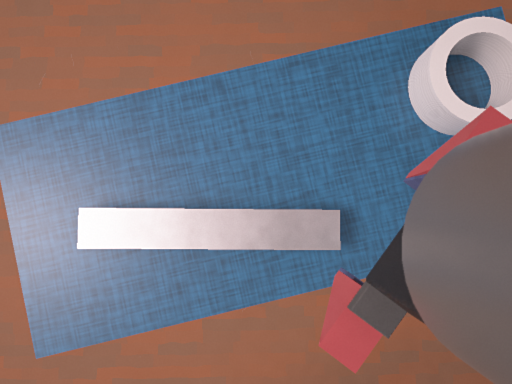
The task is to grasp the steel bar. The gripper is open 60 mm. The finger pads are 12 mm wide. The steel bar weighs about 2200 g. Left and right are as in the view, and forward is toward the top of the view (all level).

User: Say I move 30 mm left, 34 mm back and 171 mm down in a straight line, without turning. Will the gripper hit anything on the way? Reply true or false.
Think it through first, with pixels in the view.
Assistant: Path of the gripper's tip: (380, 230) to (295, 254)
Height above the table: 181 mm to 10 mm
After 160 mm, a finger hits the steel bar at (323, 231).
Answer: true
